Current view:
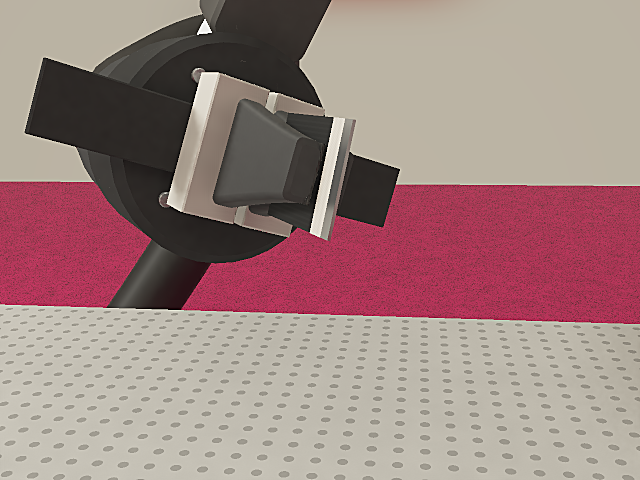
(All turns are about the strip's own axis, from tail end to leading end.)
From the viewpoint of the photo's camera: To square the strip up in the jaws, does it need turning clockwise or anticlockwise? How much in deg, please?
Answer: Clockwise, 4°
